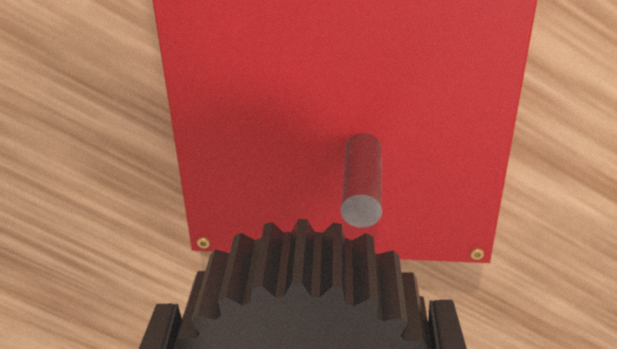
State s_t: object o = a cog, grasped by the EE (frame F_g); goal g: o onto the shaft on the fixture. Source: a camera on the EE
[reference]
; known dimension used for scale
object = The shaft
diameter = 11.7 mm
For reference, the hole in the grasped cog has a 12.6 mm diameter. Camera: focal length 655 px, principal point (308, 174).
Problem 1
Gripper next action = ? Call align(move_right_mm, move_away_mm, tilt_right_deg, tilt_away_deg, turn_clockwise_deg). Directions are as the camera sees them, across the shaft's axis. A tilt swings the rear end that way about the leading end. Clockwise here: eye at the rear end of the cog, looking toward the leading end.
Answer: align(12.3, -6.6, -2, 4, 0)
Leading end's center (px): (306, 317)
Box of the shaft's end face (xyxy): [341, 194, 381, 227]
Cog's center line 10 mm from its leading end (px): (304, 346)
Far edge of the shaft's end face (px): (359, 227)
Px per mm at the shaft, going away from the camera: 2.8

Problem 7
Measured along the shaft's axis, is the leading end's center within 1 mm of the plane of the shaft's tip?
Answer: No
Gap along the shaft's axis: 36 mm
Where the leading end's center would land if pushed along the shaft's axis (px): (317, 225)
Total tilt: 5°
